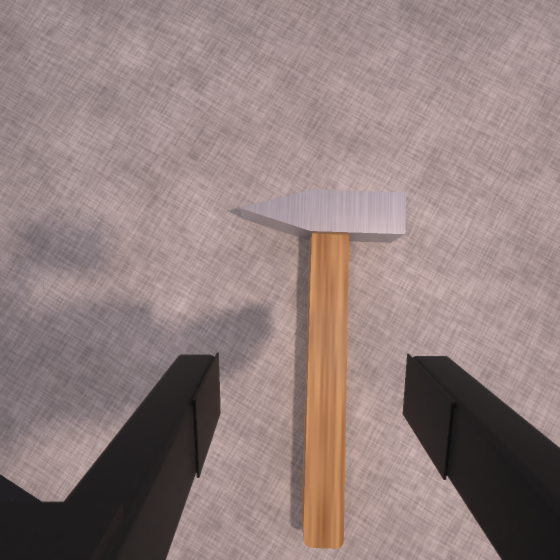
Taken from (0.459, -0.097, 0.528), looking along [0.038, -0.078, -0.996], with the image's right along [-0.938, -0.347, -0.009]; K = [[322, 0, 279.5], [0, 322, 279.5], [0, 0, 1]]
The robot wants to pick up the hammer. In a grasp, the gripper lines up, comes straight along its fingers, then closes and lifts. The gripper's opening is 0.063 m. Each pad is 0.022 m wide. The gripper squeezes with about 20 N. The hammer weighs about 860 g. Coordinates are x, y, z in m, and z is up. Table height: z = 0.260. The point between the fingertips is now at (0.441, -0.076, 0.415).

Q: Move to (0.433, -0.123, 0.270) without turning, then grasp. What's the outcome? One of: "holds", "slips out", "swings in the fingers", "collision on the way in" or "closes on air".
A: swings in the fingers

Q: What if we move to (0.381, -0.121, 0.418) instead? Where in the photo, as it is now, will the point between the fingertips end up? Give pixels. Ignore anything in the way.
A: (526, 320)

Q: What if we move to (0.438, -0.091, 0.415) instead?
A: (334, 345)

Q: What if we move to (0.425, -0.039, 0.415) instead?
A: (319, 508)

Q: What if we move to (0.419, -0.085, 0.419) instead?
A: (384, 383)

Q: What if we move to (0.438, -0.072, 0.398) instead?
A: (311, 386)

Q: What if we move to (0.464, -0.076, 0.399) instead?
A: (253, 353)

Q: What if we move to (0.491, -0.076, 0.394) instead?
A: (194, 329)

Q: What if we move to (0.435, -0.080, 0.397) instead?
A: (326, 370)
